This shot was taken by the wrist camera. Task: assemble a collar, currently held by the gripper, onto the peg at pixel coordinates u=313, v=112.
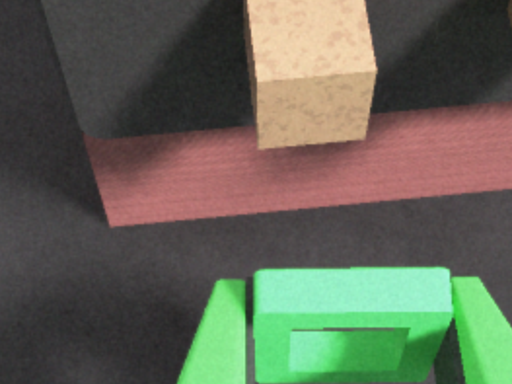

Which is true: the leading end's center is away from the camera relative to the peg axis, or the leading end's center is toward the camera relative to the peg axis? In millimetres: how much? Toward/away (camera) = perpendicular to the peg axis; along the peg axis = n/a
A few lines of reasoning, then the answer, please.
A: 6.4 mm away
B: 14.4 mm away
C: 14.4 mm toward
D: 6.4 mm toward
Leading end at x=344, y=308, peg at x=313, y=112
Gap along the axis ≈ 17.7 mm
Pushed straight on, it lands at x=325, y=178
Its miss has a component of 67.6 px away from the camera
Scale that way ≈ 4.69 px/mm
Offset = 67.6 / 4.69 = 14.4 mm
Final answer: B

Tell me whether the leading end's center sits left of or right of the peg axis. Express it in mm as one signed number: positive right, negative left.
0.2

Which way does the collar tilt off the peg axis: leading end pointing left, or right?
Right

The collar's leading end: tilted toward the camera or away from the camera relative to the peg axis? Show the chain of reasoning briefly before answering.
If it were straight, the collar would be seen about 67° from end-on
It's seen about 65° from end-on
Its back end leans 67 - 65 = 2° toward the camera, so its leading end points away from the camera
Final answer: Away

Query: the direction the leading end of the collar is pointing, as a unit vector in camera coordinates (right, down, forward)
[0.01, -0.92, 0.38]

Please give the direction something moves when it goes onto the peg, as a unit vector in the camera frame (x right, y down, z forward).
[-0.09, -0.93, 0.37]

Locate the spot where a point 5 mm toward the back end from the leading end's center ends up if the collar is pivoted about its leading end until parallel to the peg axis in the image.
x=350, y=348
